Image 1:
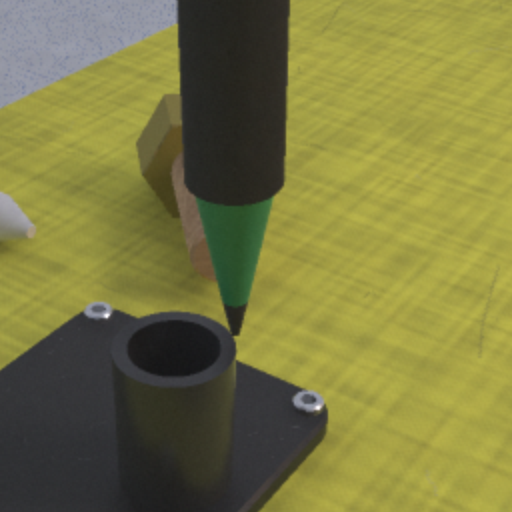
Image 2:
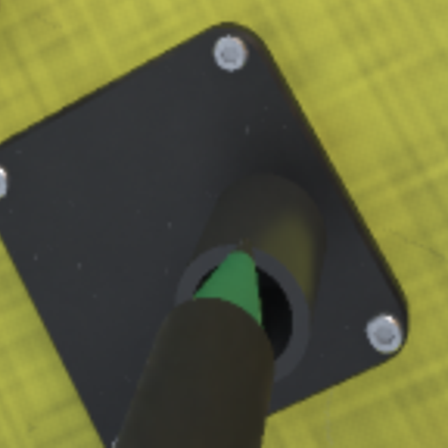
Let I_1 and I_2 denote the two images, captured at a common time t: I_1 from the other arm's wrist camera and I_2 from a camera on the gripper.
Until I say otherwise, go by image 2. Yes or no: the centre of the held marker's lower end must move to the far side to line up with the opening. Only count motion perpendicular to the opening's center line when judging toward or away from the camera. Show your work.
Image 2: leading end at (246, 242), opening at (241, 315)
Image 1: leading end at (235, 333), opening at (174, 347)
Let g be the gap along the axis, d the offset away from image 2's camera, and s the offset to the right in image 2
s ≈ -2.9 mm
In image 2 it looks -9.9 mm out along the axis: 0.47 g + 0.88 d + 0.01 s = -9.9
In image 1 it looks 2.4 mm out along the axis: 0.79 g - 0.04 d - 0.61 s = 2.4
Solving: g = 0.2 mm, d = -11.3 mm
=> Yes
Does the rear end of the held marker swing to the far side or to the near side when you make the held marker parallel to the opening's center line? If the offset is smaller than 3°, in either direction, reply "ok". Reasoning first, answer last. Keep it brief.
Leading end at (246, 242)
30 mm back along its center line: (216, 350)
If it were straight, that would be at (211, 340)
The difference has a component of 7.0 px to the far side
At about 7.29 px/mm, that's 7.0 / 7.29 = 1.0 mm
Its rear end leans asin(1.0 / 30) = 2° that way, so its leading end points to the near side
=> ok
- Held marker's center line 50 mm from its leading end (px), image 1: (233, 74)
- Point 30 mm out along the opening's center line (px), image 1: (171, 198)
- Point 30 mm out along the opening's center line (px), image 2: (205, 427)
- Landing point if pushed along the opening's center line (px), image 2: (246, 242)
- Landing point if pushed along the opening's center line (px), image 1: (235, 334)
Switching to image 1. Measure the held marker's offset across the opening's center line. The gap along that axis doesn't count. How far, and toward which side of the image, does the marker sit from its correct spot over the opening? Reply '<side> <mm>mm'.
right 10.9mm
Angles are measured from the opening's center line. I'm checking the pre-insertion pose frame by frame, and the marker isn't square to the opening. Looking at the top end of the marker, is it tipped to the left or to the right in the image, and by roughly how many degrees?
To the left, about 2°
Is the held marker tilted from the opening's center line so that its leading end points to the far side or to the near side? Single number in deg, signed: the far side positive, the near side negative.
+2
